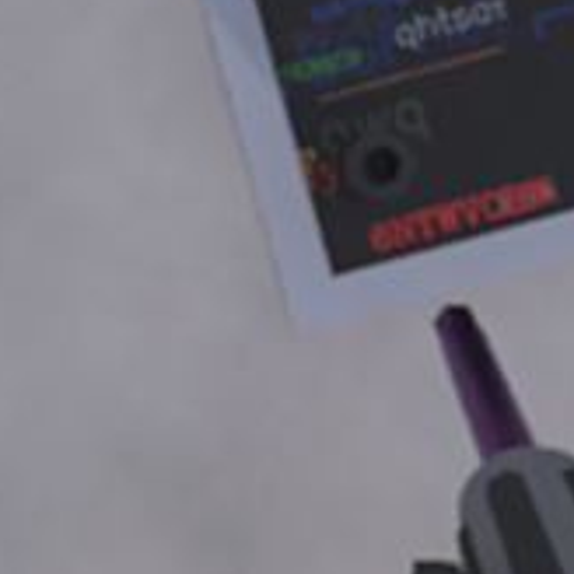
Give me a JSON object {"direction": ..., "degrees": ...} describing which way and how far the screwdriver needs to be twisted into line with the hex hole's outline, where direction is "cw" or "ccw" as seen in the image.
{"direction": "ccw", "degrees": 17}
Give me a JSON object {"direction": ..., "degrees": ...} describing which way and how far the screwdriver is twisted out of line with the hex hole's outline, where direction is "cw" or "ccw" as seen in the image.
{"direction": "cw", "degrees": 17}
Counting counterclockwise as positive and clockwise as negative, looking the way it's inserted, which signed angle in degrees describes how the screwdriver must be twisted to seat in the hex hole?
17°
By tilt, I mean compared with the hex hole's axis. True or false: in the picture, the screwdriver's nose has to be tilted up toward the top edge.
False
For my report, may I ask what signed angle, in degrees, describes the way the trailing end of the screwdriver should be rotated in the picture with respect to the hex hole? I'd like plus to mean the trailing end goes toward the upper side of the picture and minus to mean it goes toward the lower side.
+14°
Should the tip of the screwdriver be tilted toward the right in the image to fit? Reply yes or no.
no
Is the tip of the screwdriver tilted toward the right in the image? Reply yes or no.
yes
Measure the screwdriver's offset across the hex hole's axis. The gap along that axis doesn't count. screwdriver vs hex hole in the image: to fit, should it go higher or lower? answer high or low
high
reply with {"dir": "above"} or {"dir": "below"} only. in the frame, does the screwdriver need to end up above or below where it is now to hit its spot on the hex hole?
{"dir": "above"}
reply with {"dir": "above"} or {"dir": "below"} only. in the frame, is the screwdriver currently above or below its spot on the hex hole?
{"dir": "below"}
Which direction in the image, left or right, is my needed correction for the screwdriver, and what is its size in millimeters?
Left, 8.6 mm
